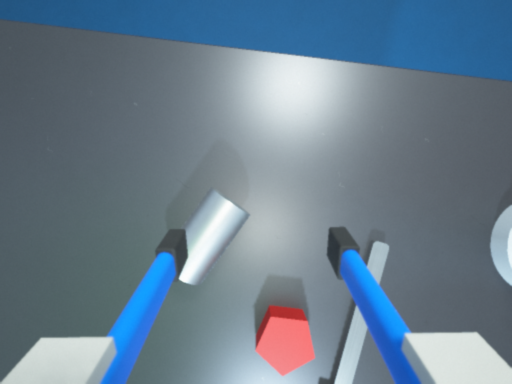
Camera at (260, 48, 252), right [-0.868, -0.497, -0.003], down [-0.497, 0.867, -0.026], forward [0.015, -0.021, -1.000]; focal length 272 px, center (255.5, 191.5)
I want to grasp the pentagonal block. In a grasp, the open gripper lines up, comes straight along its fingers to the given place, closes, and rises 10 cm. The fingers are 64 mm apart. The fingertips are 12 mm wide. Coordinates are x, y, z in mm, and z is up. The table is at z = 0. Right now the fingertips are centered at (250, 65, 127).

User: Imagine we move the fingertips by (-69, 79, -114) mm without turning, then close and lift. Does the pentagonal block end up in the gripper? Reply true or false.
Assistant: true

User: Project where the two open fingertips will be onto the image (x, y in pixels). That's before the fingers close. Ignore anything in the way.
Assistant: (244, 340) and (318, 339)
